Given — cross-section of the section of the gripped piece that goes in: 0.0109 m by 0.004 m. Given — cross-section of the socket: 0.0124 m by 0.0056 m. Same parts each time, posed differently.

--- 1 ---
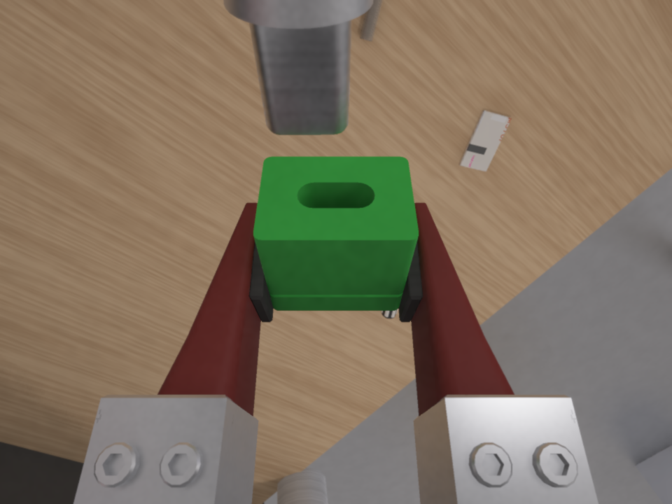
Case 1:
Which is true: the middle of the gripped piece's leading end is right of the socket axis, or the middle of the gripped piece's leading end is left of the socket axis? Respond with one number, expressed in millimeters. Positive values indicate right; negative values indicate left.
-4
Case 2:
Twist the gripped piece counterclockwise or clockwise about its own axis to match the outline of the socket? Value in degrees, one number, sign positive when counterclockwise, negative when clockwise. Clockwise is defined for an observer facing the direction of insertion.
-1
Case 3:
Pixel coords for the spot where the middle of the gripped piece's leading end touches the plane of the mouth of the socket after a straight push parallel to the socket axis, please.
[312, 195]
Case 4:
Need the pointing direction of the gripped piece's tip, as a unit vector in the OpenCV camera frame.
[0.00, 0.57, 0.82]
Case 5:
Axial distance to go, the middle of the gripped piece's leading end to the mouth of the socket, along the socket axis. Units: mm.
14 mm

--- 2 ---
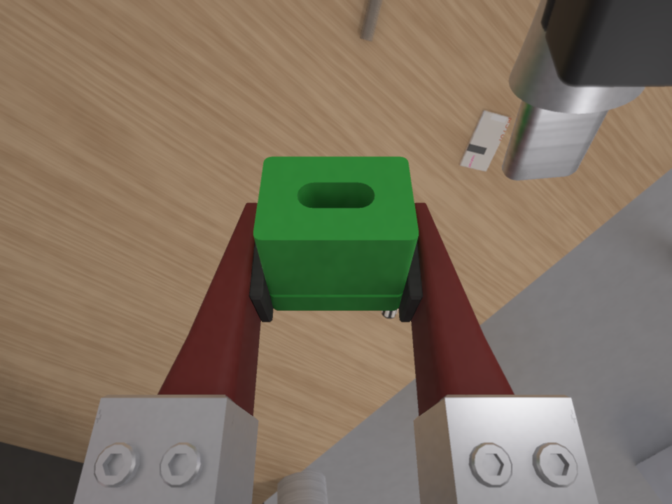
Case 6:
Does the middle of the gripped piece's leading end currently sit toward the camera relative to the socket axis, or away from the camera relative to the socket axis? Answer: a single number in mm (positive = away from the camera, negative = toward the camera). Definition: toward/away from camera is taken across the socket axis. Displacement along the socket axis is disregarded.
11
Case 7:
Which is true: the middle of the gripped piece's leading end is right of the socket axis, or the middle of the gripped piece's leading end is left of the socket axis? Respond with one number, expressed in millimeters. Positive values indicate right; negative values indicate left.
29
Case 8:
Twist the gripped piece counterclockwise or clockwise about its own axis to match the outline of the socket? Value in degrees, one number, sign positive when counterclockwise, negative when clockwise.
0
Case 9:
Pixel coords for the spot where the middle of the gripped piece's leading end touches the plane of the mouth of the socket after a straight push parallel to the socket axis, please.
[526, 190]
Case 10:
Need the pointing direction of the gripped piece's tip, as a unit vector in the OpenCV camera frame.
[0.13, 0.51, 0.85]
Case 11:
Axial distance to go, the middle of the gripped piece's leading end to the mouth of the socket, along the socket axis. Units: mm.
5 mm

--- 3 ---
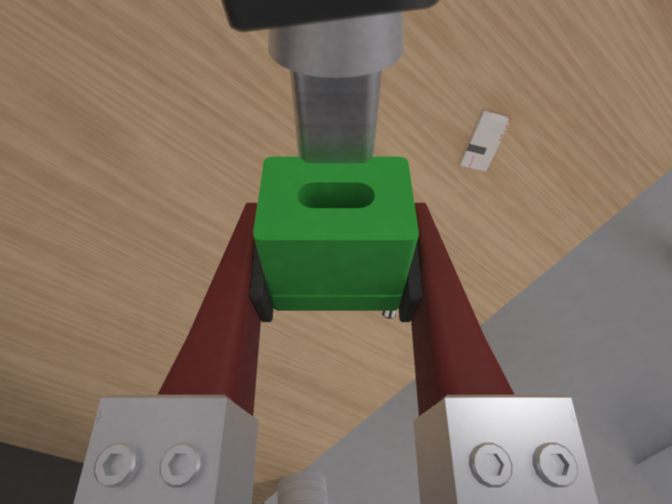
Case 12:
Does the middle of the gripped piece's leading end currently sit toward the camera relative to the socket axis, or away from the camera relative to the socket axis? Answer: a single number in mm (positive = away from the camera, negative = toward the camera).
0
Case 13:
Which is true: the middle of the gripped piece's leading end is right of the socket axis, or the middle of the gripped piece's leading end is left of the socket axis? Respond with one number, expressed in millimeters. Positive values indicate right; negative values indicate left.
0
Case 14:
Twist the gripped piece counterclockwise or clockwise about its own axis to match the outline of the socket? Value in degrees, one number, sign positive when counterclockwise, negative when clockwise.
0
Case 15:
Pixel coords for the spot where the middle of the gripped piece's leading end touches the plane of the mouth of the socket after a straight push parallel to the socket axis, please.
[335, 195]
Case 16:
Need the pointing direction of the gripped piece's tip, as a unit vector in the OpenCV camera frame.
[0.00, 0.57, 0.82]
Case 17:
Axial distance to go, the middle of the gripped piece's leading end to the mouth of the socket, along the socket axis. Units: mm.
9 mm

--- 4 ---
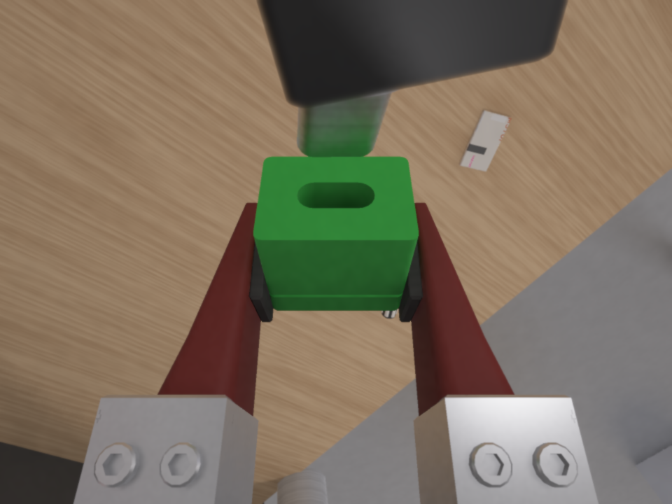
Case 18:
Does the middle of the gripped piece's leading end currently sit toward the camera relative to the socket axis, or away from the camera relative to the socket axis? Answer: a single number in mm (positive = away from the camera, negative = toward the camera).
0
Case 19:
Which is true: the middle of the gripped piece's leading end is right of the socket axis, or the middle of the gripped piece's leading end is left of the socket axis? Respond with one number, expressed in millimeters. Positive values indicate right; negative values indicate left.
0
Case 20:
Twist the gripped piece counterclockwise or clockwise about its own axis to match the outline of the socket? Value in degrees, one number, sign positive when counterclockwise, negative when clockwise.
-6
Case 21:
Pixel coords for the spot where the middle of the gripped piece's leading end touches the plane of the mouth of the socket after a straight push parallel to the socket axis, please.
[335, 194]
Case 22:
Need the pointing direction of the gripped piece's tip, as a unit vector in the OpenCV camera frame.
[-0.11, 0.38, 0.92]
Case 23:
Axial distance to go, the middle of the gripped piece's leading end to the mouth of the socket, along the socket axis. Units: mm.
10 mm

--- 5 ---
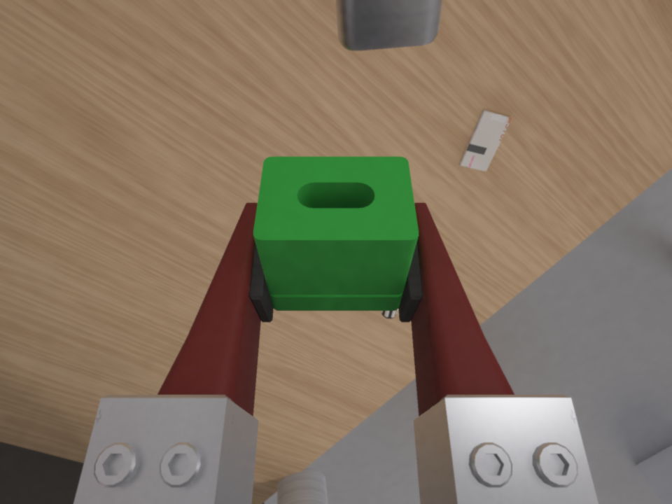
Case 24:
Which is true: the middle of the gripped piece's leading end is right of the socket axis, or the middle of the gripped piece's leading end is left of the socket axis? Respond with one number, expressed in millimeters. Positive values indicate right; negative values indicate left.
6
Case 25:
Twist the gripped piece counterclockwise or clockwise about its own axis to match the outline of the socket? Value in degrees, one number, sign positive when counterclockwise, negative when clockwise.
-1
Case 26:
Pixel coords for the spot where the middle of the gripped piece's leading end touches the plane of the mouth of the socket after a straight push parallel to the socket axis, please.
[371, 195]
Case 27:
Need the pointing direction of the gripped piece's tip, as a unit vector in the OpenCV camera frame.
[0.08, 0.57, 0.82]
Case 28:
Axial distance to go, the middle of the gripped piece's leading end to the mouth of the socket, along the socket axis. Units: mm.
25 mm

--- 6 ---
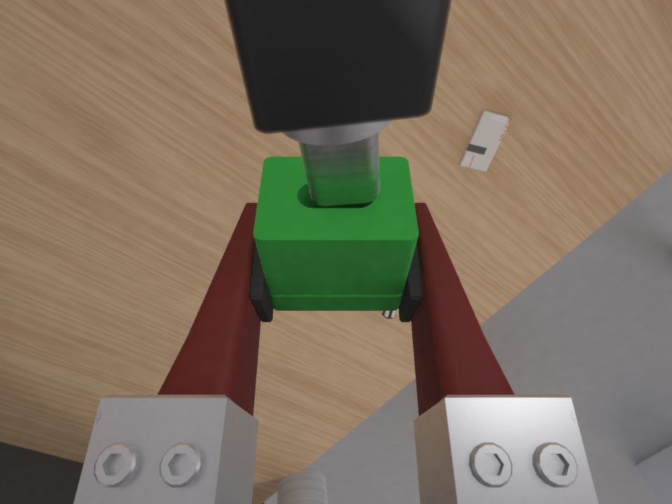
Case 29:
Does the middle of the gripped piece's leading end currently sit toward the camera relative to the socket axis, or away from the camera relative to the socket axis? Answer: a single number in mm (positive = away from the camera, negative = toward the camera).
-1
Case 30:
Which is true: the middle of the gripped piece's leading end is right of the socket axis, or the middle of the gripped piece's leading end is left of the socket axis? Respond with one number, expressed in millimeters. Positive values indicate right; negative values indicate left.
1
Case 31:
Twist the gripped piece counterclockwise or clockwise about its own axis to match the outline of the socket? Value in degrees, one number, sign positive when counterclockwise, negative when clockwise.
-2
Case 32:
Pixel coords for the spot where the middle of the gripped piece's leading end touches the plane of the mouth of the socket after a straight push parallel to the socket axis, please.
[345, 197]
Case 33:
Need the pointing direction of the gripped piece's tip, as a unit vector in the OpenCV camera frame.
[0.10, 0.55, 0.83]
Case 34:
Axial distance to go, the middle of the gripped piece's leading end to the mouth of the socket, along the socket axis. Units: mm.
1 mm

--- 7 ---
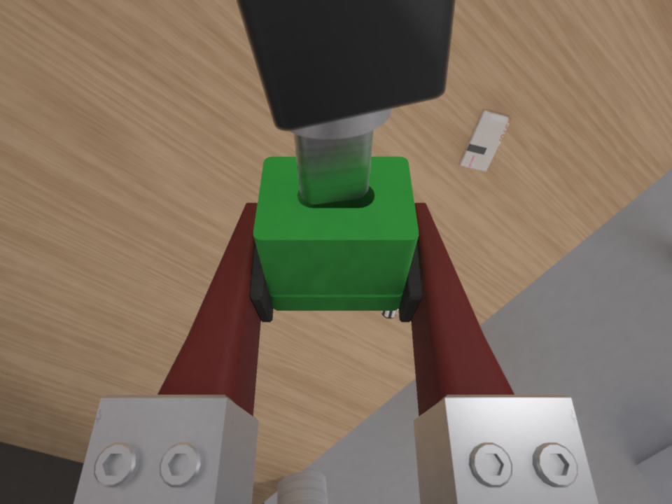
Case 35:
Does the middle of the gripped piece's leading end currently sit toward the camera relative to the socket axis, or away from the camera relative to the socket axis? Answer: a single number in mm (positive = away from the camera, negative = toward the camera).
0
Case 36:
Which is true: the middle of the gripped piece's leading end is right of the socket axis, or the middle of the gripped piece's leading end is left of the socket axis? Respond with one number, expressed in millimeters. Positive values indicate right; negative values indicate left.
0
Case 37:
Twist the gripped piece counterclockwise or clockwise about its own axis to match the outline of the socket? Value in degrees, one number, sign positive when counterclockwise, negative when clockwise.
-10
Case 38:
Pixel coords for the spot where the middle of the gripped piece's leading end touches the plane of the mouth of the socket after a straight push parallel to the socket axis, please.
[334, 195]
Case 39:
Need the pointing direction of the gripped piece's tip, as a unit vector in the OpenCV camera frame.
[0.00, 0.57, 0.82]
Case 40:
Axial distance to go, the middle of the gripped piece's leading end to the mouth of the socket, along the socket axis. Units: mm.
1 mm

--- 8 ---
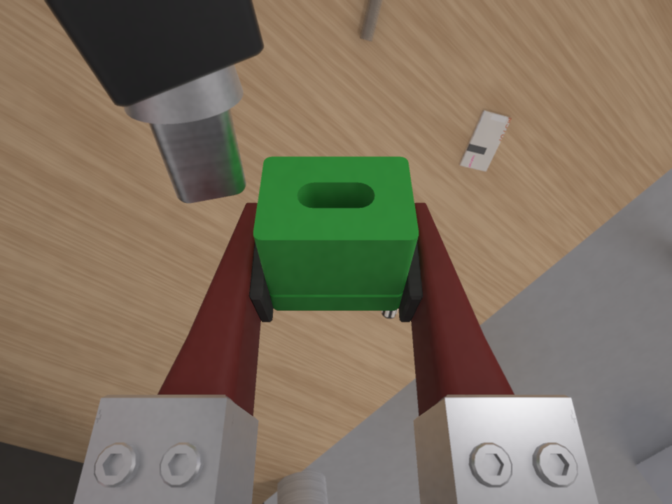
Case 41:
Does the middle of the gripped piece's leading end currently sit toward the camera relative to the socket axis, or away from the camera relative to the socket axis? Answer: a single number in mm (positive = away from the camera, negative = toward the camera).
4
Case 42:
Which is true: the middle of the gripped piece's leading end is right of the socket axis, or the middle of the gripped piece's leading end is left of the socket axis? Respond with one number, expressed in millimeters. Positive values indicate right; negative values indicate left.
-19
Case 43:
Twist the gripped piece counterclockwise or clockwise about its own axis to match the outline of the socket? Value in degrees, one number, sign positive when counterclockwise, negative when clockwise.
-16
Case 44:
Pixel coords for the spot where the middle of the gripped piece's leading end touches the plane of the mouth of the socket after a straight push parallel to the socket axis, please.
[213, 193]
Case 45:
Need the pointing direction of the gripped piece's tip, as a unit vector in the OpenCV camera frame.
[0.01, 0.67, 0.75]
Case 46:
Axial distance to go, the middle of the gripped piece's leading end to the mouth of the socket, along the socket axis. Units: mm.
0 mm
